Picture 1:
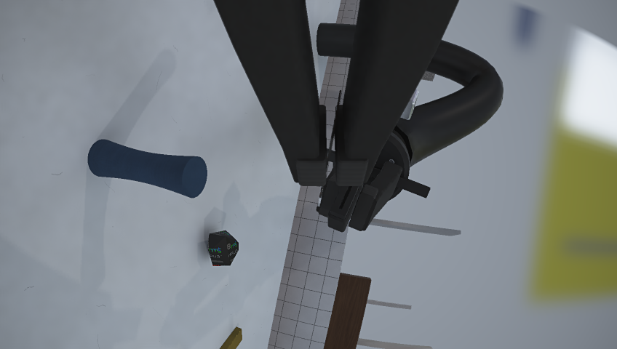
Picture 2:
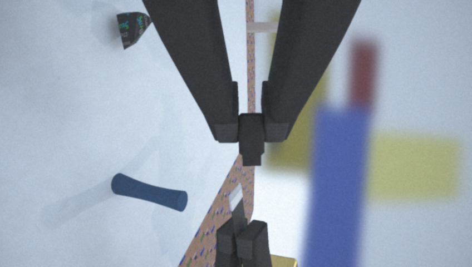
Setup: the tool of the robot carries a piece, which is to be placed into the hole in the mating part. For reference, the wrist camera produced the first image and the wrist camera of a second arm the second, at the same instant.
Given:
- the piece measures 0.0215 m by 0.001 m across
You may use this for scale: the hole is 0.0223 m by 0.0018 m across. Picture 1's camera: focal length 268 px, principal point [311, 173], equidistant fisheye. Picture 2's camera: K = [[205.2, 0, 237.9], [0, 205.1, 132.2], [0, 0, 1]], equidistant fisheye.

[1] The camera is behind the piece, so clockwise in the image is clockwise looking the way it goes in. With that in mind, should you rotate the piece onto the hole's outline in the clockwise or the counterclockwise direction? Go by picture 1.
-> Rotate it in the clockwise direction.
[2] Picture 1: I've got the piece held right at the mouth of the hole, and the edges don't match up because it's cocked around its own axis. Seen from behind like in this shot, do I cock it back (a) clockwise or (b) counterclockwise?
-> a
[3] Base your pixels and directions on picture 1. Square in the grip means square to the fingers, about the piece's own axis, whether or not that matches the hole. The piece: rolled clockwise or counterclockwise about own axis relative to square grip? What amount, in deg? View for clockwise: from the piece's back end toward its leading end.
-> 9° clockwise
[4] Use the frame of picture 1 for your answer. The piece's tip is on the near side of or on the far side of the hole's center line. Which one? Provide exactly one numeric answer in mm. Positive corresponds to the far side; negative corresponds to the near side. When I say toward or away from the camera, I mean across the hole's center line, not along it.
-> -10
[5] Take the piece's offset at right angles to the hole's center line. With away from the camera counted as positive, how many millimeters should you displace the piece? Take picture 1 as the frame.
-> 10 mm
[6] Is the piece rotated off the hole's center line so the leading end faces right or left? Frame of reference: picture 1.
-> Left
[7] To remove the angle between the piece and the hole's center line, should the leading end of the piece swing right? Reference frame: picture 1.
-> Yes
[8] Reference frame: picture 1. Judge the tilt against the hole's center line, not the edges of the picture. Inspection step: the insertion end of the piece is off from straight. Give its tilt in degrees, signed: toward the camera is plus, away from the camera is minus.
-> -2°
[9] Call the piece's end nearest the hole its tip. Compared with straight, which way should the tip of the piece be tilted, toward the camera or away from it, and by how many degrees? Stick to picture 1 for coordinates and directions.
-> Toward the camera, 2°
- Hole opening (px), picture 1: [347, 192]
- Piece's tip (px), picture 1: [322, 186]
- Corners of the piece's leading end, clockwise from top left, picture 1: [324, 167], [326, 167], [319, 206], [317, 206]
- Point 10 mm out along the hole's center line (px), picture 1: [349, 183]
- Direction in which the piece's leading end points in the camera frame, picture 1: [-0.05, 0.48, 0.87]
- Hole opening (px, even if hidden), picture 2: [251, 158]
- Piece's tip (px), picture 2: [235, 189]
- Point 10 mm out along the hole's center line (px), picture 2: [251, 176]
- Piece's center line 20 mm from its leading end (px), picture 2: [239, 217]
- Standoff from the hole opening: 22 mm
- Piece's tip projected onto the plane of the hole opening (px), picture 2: [234, 154]
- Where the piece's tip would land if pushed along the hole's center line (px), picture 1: [322, 205]
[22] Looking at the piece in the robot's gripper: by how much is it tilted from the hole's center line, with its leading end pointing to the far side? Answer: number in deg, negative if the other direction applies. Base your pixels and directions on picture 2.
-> 0
